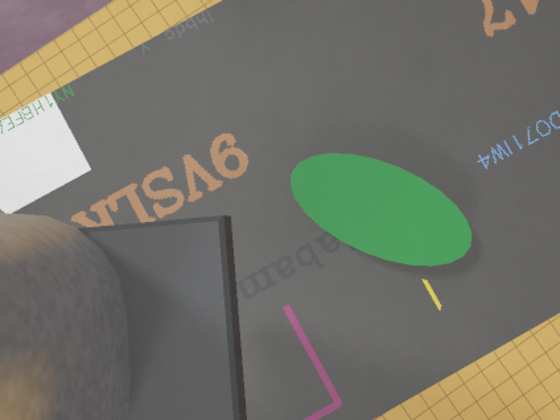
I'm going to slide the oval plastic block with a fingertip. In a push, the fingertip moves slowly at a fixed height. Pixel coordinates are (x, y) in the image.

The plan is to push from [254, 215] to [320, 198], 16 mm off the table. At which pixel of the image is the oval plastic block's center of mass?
[377, 209]

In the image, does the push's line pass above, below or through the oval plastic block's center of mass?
Above it

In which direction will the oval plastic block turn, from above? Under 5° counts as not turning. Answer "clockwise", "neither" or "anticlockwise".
clockwise
